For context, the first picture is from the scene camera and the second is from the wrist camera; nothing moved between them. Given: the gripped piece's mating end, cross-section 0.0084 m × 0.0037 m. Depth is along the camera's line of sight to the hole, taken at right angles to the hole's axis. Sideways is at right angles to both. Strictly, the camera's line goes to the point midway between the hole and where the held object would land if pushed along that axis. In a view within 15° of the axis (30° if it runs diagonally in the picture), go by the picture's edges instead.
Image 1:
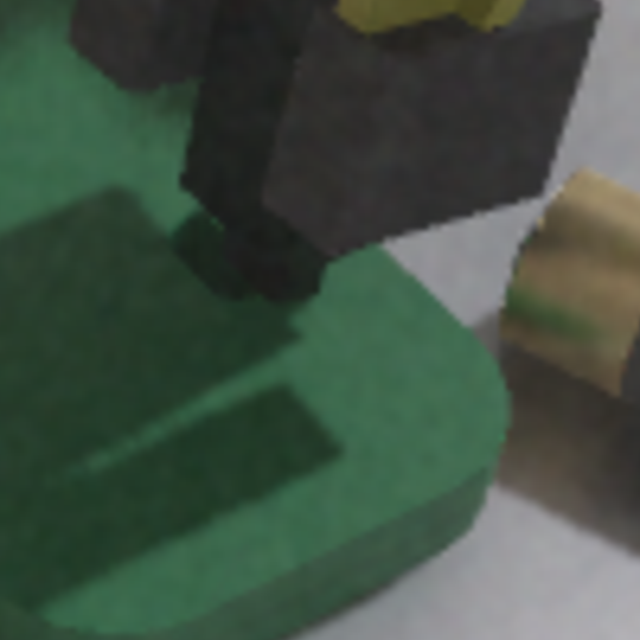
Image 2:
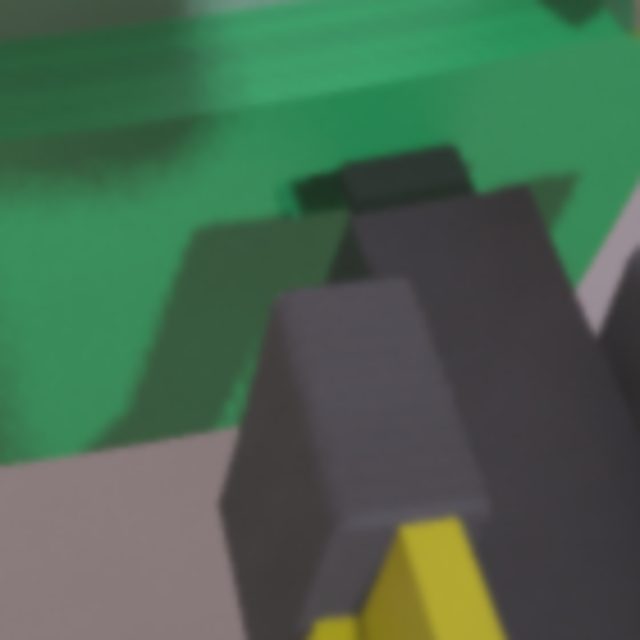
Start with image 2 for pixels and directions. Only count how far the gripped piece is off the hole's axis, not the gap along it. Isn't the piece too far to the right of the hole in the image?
Yes
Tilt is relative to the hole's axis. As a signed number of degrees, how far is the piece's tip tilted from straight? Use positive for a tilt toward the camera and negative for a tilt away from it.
-2°
